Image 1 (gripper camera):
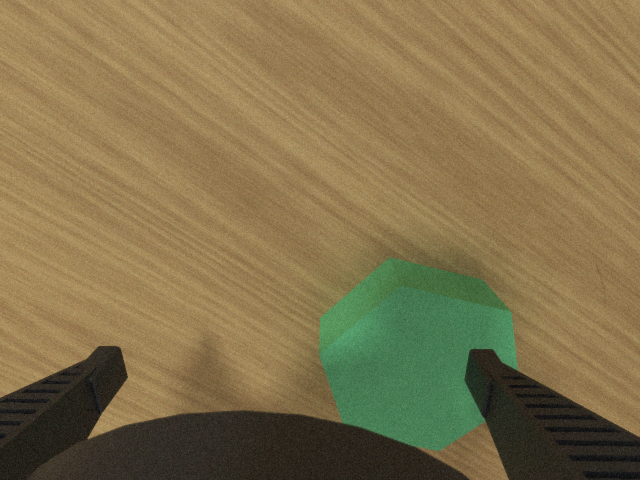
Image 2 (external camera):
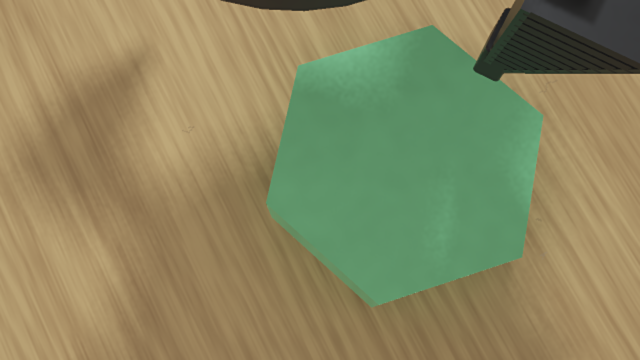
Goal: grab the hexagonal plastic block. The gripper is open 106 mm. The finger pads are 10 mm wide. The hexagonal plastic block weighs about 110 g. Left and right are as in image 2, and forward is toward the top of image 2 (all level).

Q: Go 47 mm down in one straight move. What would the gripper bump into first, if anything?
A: The hexagonal plastic block
